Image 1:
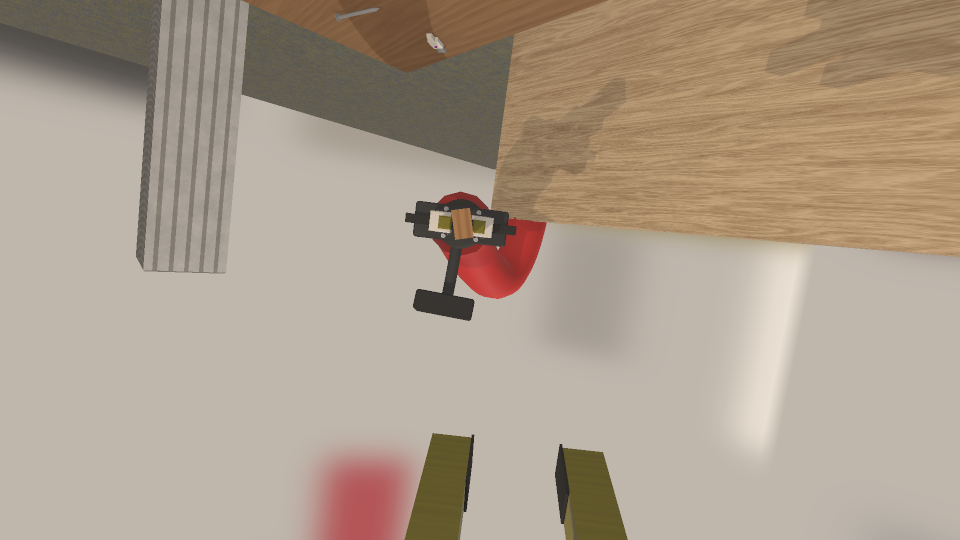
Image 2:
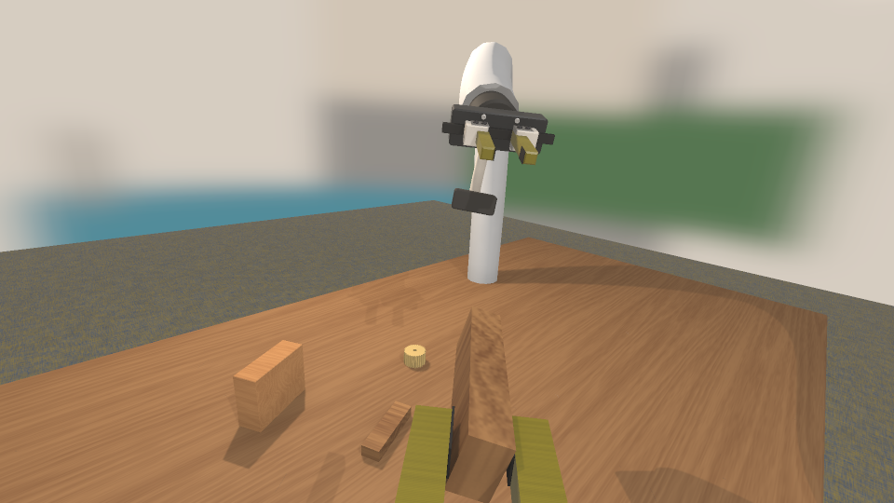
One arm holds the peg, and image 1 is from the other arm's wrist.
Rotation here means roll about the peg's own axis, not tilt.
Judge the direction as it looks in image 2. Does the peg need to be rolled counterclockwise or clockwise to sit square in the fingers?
counterclockwise

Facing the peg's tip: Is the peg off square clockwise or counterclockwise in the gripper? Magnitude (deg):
14 degrees counterclockwise
